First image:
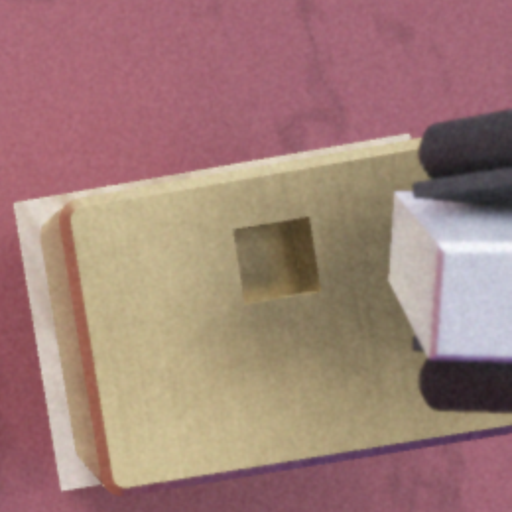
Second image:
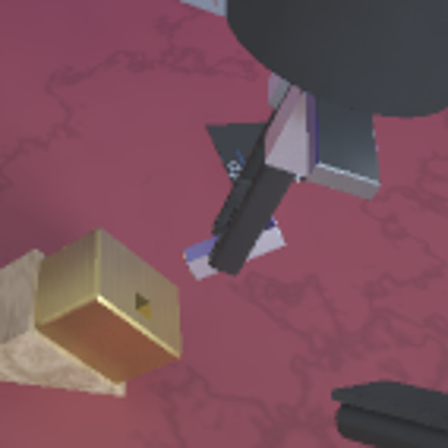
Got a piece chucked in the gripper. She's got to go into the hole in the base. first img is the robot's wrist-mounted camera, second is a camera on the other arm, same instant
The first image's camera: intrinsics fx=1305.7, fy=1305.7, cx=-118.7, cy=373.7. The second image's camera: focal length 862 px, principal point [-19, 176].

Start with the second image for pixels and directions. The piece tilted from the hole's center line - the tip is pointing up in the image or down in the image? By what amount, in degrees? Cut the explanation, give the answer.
Up, 4°
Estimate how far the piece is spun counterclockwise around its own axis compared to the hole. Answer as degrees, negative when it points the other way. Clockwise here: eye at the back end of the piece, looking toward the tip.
-10
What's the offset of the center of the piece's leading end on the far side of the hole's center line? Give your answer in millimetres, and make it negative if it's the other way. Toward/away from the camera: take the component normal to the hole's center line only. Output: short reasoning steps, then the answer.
The second image: tip at [189, 265], hole at [143, 306]
The first image: tip at [439, 236], hole at [277, 260]
Let g be the gap along the axis, d the offset away from the second image's camera, and s the offset downward in the second image
s ≈ -6.0 mm
In the second image it looks 22.1 mm out along the axis: 0.87 g + 0.5 d = 22.1
In the first image it looks 15.2 mm out along the axis: 0.25 g - 0.66 d - 0.71 s = 15.2
Solving: g = 28.7 mm, d = -5.7 mm
Final answer: -5.7
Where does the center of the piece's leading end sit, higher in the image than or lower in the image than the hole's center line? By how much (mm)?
Higher, 6.0 mm
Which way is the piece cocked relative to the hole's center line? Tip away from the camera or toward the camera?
Toward
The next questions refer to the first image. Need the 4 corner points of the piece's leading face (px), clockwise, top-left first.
[399, 196], [485, 196], [479, 276], [394, 275]
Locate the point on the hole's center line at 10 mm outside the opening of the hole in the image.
[299, 257]
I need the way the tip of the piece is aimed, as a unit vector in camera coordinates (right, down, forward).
[0.27, -0.24, 0.93]
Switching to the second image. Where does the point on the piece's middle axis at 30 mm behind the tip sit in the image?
[267, 233]
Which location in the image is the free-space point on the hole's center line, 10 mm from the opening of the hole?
[163, 296]
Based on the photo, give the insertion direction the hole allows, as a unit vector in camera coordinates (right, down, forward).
[-0.68, 0.47, 0.57]
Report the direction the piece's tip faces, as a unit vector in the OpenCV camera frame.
[-0.85, 0.41, 0.33]
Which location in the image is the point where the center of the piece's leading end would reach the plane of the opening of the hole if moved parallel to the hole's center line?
[129, 295]
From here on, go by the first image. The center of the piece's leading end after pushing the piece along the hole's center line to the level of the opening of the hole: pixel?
[347, 249]
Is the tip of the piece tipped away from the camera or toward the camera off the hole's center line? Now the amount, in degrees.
Away, 15°
